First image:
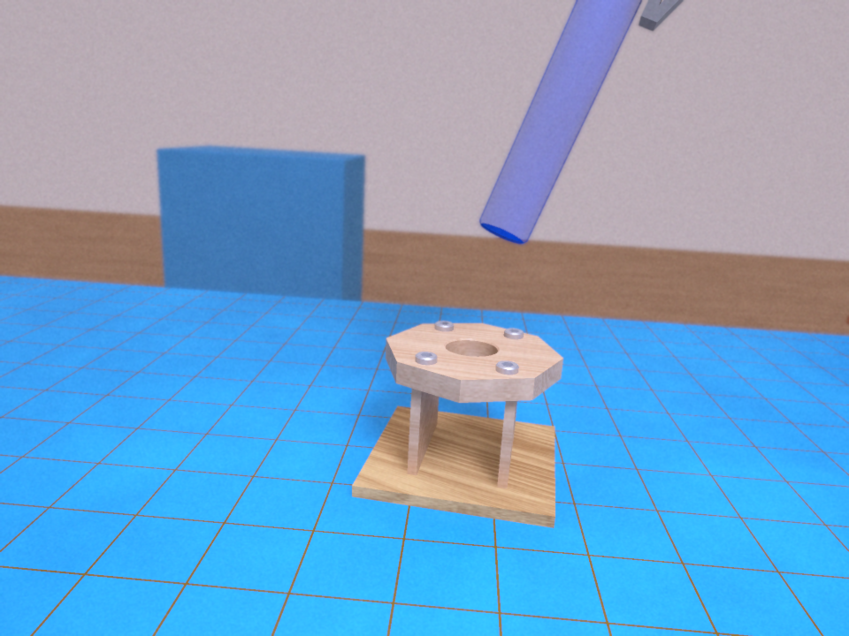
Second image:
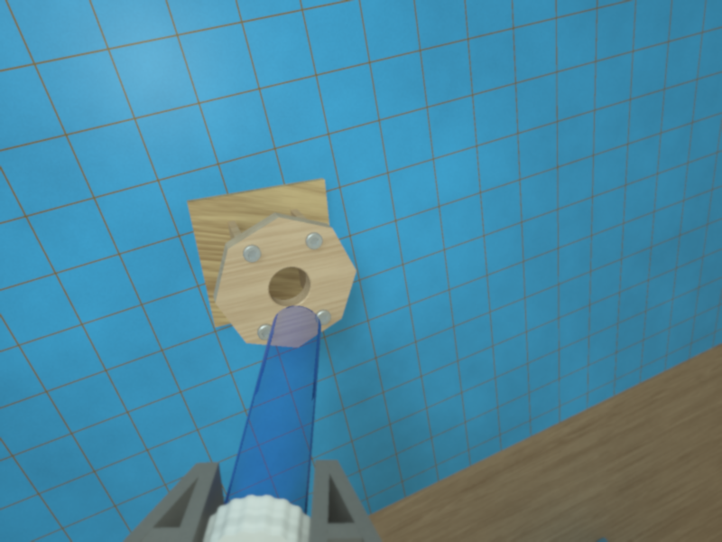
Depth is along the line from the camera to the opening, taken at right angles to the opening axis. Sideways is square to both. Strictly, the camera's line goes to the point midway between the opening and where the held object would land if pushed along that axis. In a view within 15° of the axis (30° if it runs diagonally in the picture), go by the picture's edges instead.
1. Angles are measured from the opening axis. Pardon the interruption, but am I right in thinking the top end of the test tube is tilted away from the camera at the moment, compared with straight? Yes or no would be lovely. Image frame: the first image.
No
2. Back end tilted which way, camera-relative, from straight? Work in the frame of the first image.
Toward the camera.
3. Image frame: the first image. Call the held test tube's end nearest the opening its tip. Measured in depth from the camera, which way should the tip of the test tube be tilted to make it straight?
Toward the camera
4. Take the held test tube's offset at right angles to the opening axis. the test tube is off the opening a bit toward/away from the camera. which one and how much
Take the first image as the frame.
toward, 4.9 mm
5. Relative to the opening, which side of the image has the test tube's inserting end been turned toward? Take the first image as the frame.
Left
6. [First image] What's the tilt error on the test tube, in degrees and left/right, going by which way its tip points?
19° left
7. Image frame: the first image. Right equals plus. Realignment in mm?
-6.3 mm
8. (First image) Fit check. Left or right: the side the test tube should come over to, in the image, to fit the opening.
Left
